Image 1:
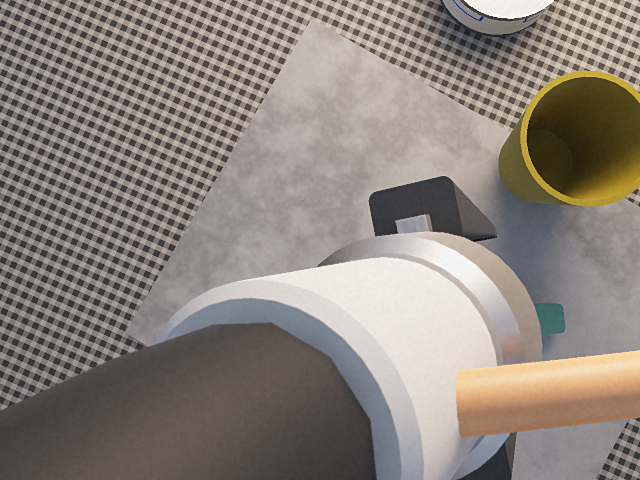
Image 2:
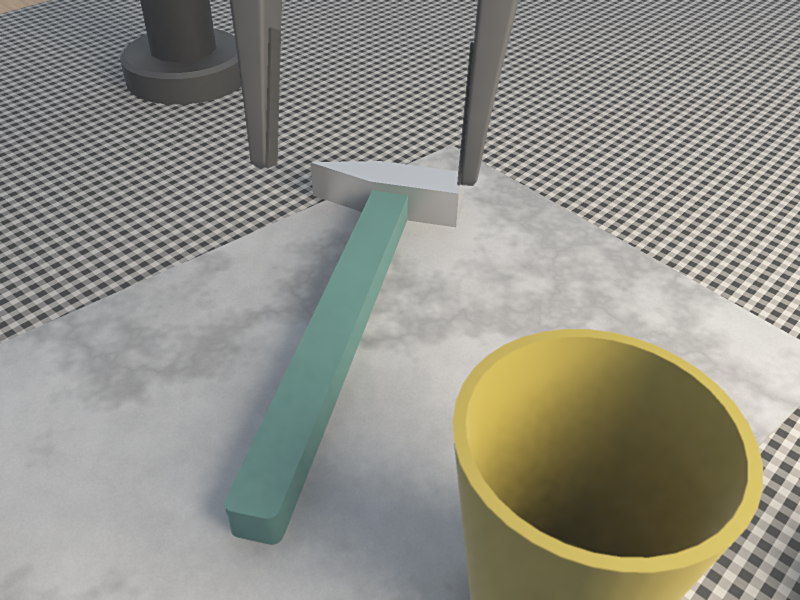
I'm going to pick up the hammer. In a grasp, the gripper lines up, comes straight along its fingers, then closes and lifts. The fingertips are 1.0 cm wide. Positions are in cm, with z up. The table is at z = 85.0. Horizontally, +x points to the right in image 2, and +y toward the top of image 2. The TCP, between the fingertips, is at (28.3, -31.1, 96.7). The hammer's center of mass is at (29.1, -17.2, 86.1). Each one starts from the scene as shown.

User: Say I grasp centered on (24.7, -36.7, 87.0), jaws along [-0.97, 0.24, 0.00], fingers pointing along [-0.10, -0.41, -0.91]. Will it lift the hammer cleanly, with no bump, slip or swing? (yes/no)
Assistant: no

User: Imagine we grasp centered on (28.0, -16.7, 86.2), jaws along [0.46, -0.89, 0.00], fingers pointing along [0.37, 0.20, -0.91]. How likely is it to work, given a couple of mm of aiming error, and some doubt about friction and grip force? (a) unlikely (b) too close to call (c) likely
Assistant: a

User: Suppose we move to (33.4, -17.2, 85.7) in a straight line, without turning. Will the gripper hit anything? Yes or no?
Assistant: Yes

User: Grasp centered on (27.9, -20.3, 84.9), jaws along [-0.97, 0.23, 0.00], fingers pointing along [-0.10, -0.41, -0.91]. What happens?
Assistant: A finger hits the table on the way in.

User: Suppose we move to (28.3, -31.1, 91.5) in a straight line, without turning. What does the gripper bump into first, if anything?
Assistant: Nothing
